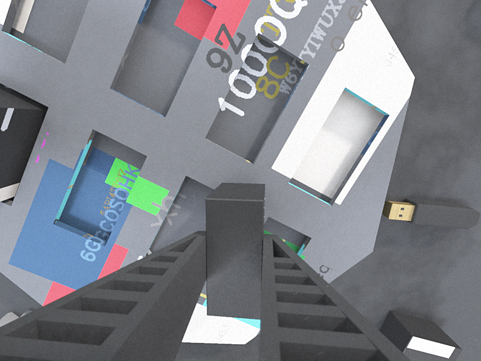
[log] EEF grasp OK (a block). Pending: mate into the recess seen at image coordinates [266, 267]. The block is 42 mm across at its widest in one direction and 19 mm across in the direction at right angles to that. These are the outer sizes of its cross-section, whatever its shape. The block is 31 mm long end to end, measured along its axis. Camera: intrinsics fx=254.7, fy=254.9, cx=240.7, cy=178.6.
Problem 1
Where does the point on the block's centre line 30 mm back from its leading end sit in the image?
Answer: [234, 259]
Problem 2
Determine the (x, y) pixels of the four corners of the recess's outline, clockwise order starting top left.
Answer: [268, 216], [311, 238], [263, 313], [221, 295]
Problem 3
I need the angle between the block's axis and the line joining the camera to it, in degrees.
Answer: 20.5 degrees
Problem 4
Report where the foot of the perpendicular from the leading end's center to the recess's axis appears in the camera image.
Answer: [267, 271]
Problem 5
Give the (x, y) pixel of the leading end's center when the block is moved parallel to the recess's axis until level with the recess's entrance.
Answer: [242, 225]
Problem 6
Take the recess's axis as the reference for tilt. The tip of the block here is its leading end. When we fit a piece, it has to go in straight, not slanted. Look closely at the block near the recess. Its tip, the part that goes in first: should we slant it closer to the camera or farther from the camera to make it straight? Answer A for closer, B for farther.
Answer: A
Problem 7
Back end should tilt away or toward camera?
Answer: away
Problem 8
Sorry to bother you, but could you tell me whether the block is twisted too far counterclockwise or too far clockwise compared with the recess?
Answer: Counterclockwise
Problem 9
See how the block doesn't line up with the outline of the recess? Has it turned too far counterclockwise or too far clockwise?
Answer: counterclockwise
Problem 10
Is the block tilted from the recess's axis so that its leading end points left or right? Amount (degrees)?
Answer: right, 8.0 degrees
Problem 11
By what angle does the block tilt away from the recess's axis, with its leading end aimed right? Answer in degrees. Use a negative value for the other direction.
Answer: 8.0
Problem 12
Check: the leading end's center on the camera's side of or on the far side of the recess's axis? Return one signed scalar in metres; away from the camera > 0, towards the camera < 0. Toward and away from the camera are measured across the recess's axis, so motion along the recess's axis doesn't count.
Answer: -0.024
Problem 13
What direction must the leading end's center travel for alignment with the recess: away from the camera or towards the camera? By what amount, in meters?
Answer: away, 0.024 m
